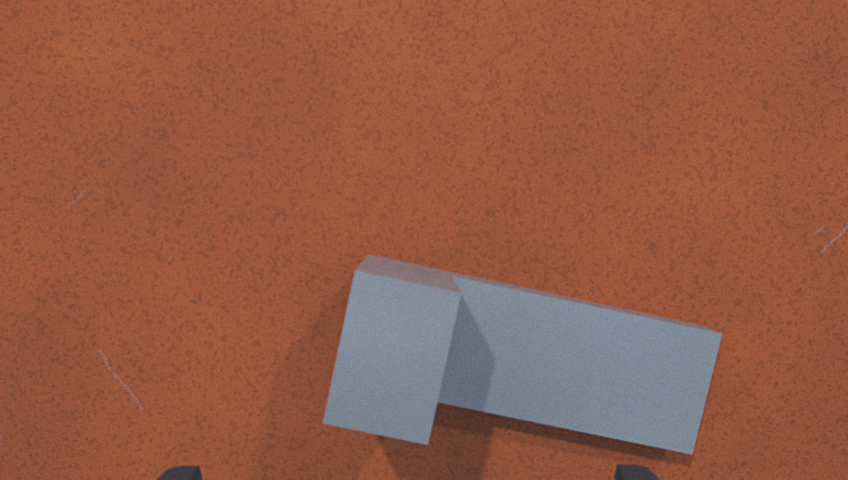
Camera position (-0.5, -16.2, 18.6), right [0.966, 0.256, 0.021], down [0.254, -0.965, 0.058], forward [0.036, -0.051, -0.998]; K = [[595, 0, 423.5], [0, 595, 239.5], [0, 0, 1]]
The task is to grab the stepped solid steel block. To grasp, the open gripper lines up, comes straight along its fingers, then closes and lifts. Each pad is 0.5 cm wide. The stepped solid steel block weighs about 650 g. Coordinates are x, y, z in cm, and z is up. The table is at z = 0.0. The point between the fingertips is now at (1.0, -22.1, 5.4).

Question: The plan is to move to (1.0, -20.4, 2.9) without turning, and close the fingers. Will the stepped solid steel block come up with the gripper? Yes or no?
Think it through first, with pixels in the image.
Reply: Open fingertips: (248, 372) and (599, 372)
Their height above the table: 2.9 cm
Way in: clear.
The fingers overlap it by 2.0 cm from their tips.
Width at the pads: 2.7 cm
Once gripped, the pads press on it about 5° from head-on.
Weight: about 650 g
Center of mass: (480, 348)
The pads can hold that.
Answer: Yes
